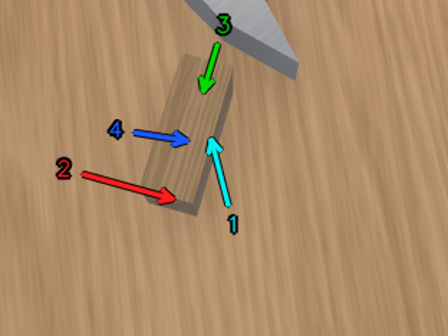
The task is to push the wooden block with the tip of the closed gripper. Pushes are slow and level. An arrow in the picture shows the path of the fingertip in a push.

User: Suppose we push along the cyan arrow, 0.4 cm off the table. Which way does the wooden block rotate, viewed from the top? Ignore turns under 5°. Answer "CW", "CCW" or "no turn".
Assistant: CCW
